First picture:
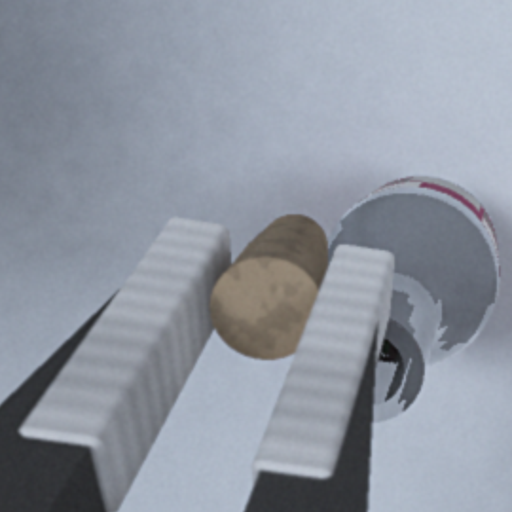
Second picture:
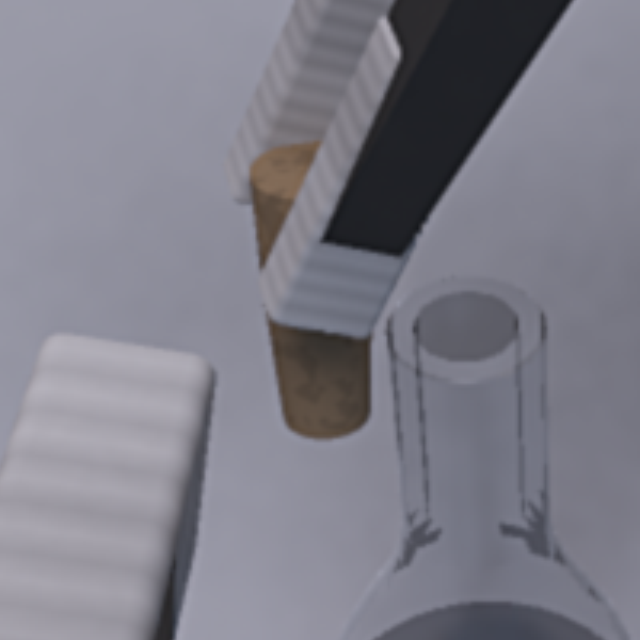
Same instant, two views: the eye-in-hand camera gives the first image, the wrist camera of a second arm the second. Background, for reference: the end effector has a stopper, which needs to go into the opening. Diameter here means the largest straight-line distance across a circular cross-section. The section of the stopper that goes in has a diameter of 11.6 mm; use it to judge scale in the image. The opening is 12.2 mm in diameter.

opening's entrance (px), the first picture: (366, 370)
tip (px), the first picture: (295, 245)
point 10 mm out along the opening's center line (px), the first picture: (355, 392)
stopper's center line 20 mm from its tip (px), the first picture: (278, 282)
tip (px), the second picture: (326, 413)
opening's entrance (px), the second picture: (466, 326)
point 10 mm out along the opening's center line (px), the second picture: (462, 260)
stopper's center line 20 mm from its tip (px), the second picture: (315, 258)
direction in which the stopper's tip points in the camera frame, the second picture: [0.02, 0.83, 0.56]
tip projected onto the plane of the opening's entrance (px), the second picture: (329, 434)
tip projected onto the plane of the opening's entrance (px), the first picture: (300, 241)
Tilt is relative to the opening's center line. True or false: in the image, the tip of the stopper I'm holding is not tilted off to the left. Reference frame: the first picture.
False
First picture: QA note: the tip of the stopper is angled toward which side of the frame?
Left
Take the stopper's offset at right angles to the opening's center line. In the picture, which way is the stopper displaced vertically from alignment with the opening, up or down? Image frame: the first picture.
Up
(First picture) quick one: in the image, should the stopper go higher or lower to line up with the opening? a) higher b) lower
b
